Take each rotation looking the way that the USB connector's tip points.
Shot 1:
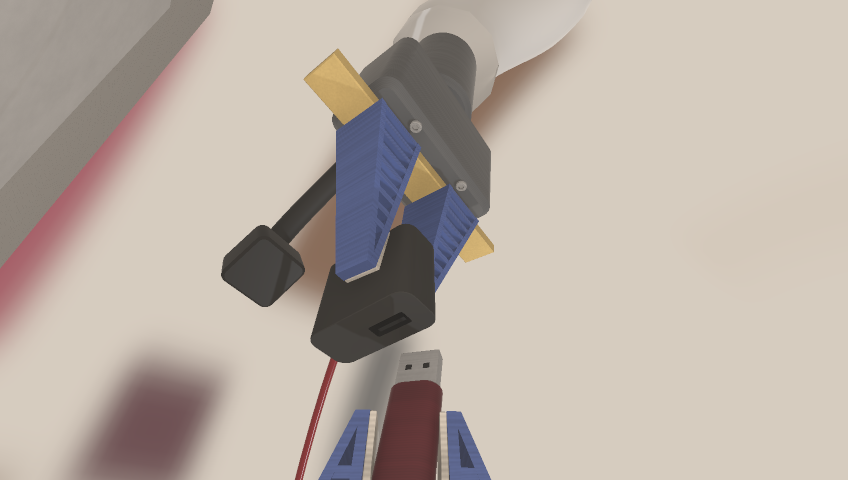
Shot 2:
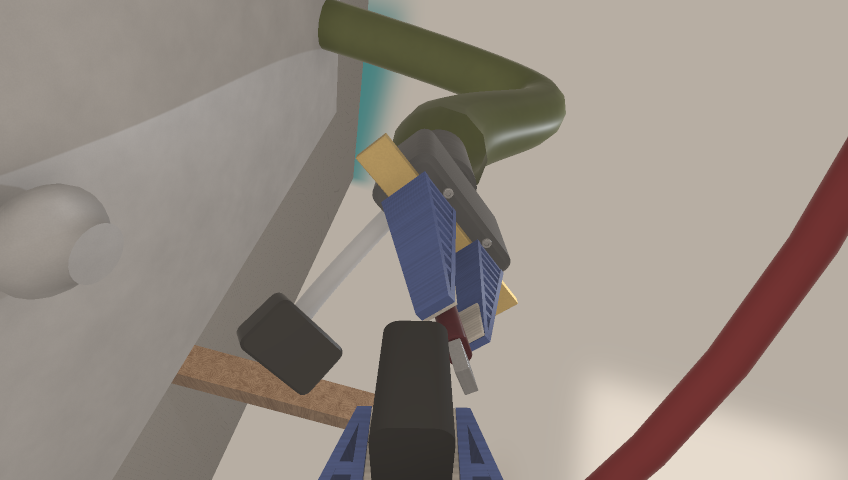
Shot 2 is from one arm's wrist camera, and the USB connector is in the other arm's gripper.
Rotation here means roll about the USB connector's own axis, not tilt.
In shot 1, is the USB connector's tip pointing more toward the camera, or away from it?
away
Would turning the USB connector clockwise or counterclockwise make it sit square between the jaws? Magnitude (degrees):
clockwise, 18°
